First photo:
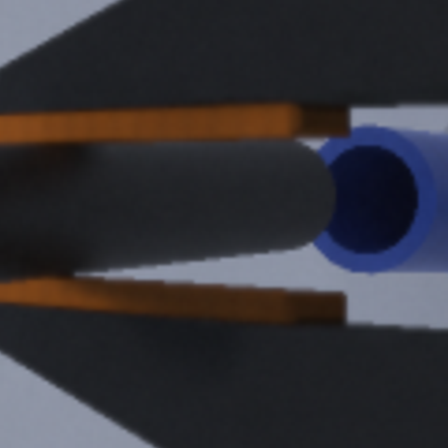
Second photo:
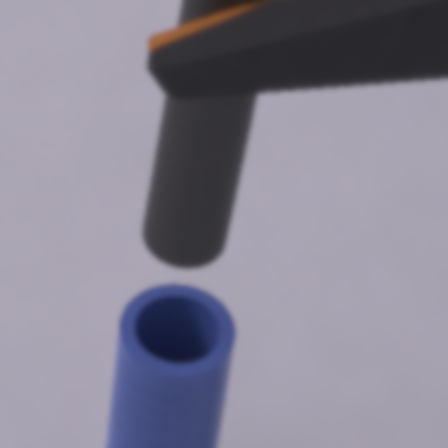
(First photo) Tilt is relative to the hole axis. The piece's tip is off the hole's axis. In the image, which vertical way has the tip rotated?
Up
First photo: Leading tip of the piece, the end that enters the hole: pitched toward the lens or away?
Away
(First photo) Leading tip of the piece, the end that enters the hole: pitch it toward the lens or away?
Toward the lens
